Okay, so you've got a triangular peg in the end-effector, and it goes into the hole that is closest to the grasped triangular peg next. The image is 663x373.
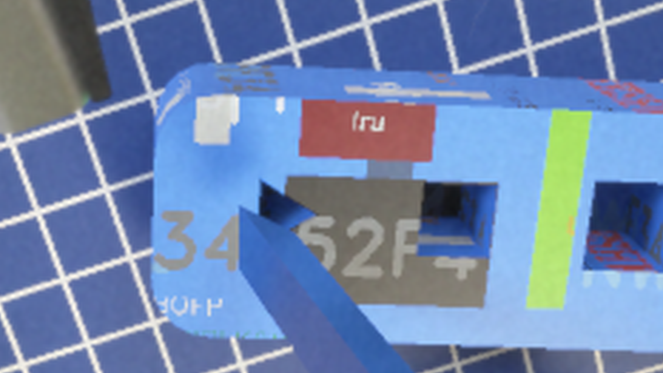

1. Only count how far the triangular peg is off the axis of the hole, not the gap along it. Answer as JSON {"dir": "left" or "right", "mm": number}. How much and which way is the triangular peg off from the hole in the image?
{"dir": "left", "mm": 3}

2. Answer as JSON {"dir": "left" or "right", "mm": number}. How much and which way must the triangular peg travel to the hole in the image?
{"dir": "right", "mm": 3}

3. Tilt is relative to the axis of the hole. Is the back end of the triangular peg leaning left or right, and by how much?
Right, 8°

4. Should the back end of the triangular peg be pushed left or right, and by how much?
Left, 8°

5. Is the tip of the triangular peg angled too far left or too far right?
Too far left

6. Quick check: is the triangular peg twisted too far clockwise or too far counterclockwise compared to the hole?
counterclockwise

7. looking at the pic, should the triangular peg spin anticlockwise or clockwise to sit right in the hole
clockwise

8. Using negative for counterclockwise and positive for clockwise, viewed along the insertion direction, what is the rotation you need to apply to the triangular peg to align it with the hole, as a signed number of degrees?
+4°
